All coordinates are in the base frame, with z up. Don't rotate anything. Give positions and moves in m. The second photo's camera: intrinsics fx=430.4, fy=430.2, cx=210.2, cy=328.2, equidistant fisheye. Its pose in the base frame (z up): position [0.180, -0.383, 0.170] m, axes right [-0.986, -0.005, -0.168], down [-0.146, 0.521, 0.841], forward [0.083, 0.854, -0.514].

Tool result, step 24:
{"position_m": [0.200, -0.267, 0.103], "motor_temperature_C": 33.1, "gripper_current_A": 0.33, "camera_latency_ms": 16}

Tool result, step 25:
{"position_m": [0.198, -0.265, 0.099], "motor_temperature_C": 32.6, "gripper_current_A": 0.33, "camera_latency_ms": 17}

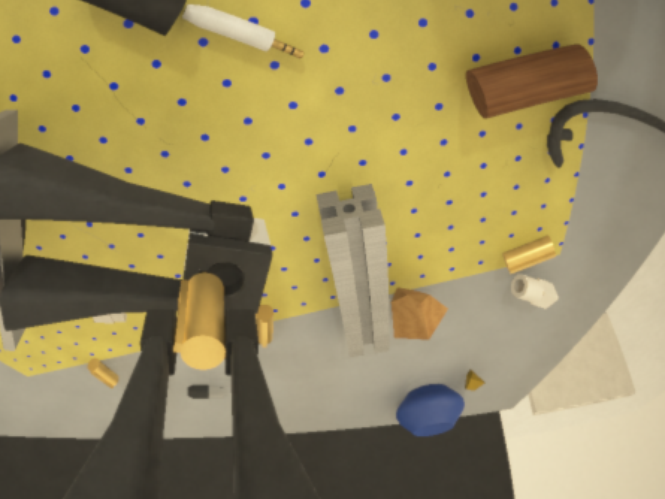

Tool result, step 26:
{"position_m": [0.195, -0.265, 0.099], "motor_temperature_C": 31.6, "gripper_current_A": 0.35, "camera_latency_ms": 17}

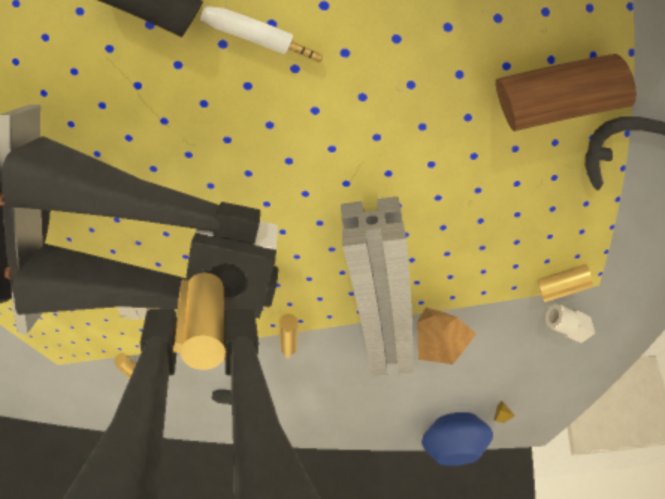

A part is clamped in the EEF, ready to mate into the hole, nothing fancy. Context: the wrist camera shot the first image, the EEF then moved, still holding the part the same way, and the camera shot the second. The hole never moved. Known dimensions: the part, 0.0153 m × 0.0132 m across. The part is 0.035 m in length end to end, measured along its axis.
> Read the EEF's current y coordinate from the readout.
-0.265 m
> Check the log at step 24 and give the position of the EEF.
[0.200, -0.267, 0.103]
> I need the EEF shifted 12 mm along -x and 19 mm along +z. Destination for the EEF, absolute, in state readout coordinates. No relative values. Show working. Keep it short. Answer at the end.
Now at [0.195, -0.265, 0.099]
Move by [-0.012, 0.000, 0.019]
x: 0.195 - 0.012 = 0.183
y: -0.265 + 0.000 = -0.265
z: 0.099 + 0.019 = 0.118
Final answer: [0.183, -0.265, 0.118]
